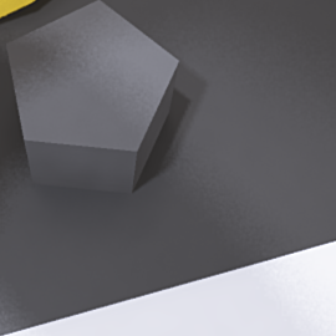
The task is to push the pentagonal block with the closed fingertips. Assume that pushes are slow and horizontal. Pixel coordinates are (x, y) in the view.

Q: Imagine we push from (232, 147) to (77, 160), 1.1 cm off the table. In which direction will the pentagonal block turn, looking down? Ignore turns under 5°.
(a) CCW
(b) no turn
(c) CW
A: c
